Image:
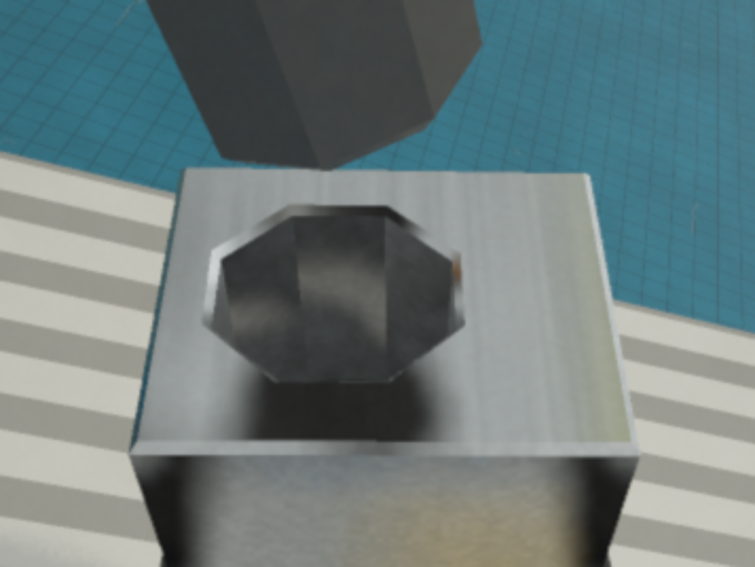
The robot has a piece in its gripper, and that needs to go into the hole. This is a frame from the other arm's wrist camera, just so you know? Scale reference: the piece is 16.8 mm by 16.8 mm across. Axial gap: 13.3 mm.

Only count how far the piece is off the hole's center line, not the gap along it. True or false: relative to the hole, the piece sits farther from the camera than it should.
True

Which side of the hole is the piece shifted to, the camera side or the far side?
The far side, 2.8 mm.

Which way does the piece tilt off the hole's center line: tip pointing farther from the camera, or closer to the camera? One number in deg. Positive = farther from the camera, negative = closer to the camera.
-2

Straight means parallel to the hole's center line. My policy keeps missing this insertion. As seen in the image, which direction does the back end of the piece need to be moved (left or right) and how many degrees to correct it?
Right, 16 degrees
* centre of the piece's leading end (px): [342, 91]
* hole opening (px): [335, 287]
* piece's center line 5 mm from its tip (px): [315, 14]
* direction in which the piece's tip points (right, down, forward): [0.23, 0.55, 0.80]
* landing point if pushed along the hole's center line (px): [349, 260]
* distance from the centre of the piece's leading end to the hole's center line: 3.0 mm
